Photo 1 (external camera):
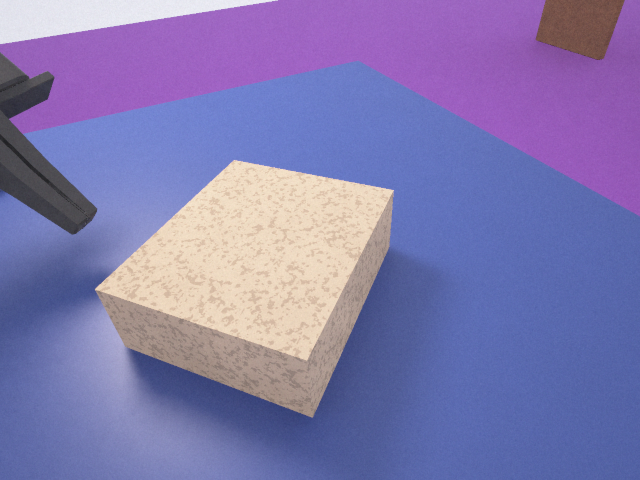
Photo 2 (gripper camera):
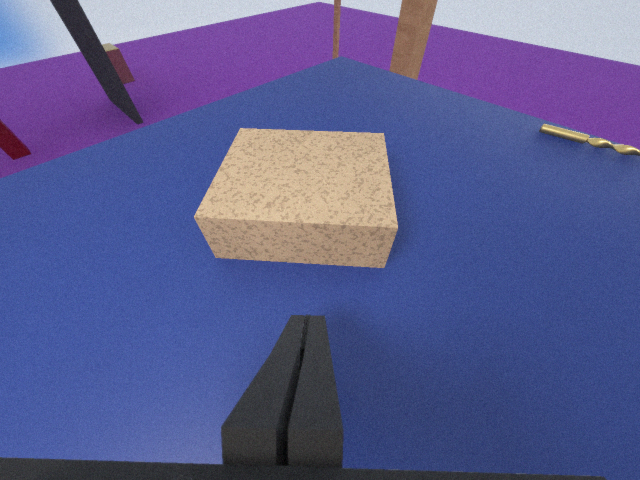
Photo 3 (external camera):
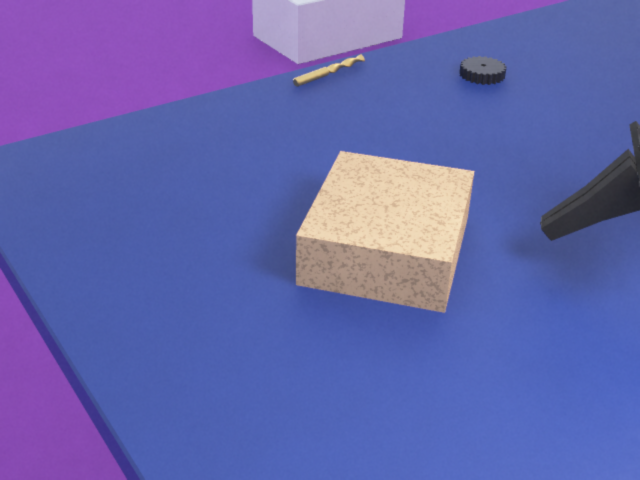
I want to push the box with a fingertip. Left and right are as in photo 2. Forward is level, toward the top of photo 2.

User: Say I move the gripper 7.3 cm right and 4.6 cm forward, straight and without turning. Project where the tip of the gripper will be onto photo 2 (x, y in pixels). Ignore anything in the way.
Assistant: (428, 252)

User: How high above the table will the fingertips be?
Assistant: 3.2 cm

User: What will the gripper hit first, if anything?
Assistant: Nothing
